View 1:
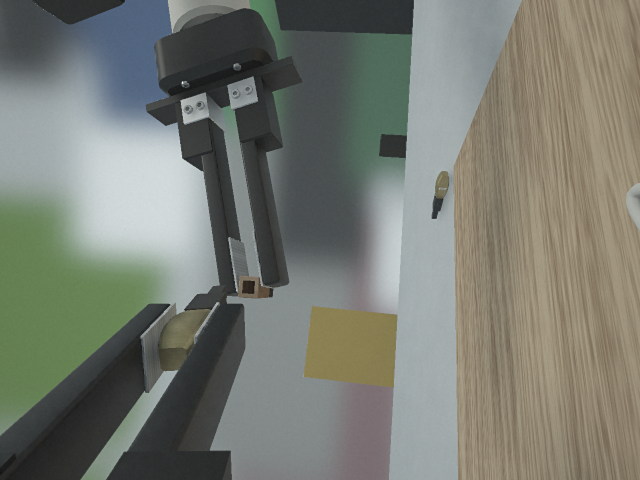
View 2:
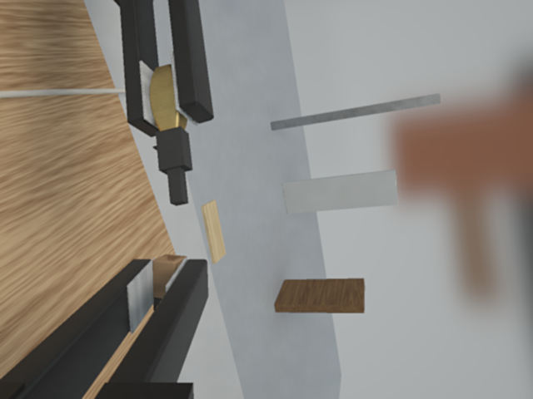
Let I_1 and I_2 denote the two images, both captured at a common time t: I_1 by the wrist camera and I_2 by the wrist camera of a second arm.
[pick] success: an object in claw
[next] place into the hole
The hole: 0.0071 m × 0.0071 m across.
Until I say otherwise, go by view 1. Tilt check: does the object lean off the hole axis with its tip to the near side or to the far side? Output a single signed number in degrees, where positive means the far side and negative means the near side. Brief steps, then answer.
Tip at (220, 291)
50 mm back along its center line: (191, 333)
If it were straight, that would be at (158, 293)
The difference has a component of 28.0 px to the near side
At about 2.4 px/mm, that's 28.0 / 2.4 = 11.7 mm
Its rear end leans asin(11.7 / 50) = 14° that way, so its tip points to the far side
=> 14
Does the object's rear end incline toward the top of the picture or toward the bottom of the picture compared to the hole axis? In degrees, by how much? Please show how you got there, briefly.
Tip at (220, 291)
50 mm back along its center line: (191, 333)
If it were straight, that would be at (158, 293)
The difference has a component of 41.2 px toward the bottom of the picture
At about 2.73 px/mm, that's 41.2 / 2.73 = 15.1 mm
Its rear end leans asin(15.1 / 50) = 18° that way, so its tip points toward the top of the picture
=> 18° down
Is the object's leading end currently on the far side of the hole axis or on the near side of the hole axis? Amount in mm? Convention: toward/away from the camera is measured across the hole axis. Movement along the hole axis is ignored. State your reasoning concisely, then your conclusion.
View 1: tip at (220, 291), hole at (248, 287)
View 2: tip at (179, 203), hole at (170, 258)
Let g be the gap along the axis, d the offset away from view 1's camera, and s the offset downward in view 1
s ≈ 2.0 mm
In view 1 it looks 13.6 mm out along the axis: 0.39 g + 0.92 d - 0.01 s = 13.6
In view 2 it looks 24.3 mm out along the axis: 0.96 g - 0.12 d + 0.24 s = 24.3
Solving: g = 25.3 mm, d = 4.1 mm
=> 4.1 mm to the far side
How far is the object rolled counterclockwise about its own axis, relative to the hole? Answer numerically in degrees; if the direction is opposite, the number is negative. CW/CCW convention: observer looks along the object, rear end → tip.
5
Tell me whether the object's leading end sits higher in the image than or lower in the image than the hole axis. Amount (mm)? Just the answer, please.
2.0 mm lower
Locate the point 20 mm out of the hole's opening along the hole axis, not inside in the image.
(232, 287)
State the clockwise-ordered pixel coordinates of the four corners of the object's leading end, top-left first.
(213, 285), (226, 284), (227, 297), (214, 297)
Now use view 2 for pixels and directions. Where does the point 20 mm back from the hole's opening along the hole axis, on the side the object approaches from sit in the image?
(169, 215)
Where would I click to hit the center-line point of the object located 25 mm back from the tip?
(174, 153)
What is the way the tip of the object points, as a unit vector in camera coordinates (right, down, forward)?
[0.15, 0.96, -0.23]
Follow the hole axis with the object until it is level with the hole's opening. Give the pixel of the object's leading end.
(180, 257)
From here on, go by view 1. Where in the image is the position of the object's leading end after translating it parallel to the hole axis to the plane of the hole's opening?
(241, 290)
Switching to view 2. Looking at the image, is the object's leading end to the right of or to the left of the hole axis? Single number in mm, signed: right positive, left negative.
4.5
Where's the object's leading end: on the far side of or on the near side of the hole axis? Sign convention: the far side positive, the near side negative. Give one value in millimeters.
0.0
